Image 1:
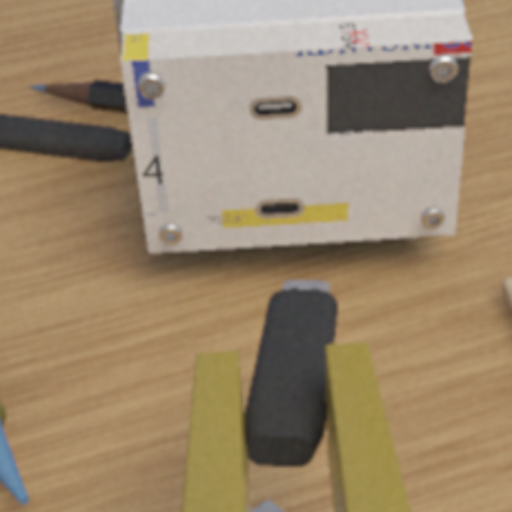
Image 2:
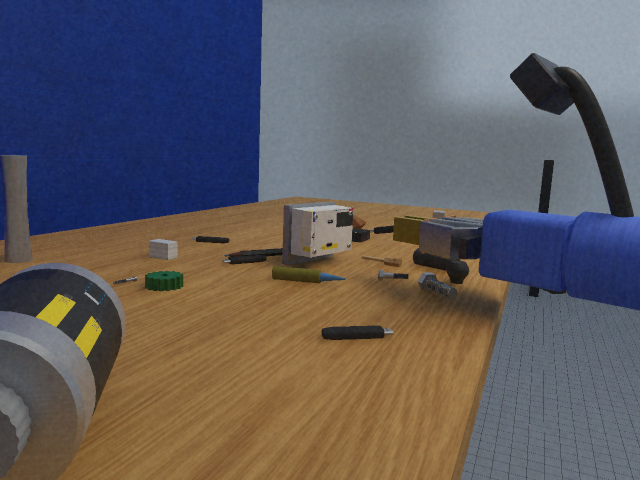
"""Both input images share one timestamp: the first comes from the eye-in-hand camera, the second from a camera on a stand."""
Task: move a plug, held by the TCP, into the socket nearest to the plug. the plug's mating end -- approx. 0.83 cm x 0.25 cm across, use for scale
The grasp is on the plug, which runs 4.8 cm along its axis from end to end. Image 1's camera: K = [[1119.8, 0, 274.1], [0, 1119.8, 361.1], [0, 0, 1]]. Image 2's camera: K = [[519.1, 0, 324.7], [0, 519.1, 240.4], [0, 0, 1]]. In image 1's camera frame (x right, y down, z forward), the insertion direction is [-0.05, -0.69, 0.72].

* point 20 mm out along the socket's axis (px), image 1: [280, 162]

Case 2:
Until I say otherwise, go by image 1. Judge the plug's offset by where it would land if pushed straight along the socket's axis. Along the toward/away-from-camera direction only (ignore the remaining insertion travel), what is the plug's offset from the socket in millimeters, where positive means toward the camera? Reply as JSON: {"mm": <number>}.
{"mm": -3.1}

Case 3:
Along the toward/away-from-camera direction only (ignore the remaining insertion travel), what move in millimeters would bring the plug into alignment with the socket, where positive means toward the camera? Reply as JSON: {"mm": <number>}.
{"mm": 3.1}
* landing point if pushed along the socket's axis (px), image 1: [288, 120]
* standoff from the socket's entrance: 54.1 mm

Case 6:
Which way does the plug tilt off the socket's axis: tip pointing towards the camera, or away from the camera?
away

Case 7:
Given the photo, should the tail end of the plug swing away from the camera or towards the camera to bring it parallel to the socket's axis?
away
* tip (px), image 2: [372, 230]

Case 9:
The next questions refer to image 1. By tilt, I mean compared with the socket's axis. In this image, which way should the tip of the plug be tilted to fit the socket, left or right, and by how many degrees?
Left, 7 degrees

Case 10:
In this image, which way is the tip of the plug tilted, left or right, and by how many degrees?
Right, 7 degrees
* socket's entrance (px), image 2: [330, 221]
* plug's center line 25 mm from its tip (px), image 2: [390, 229]
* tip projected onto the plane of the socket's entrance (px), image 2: [331, 224]
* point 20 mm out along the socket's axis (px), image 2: [344, 224]
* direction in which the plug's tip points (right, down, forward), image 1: [0.10, -0.52, 0.85]
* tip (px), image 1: [306, 286]

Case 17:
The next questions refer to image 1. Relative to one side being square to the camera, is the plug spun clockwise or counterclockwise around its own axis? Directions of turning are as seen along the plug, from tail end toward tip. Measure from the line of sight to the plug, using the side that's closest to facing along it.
counterclockwise
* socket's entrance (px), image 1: [275, 108]
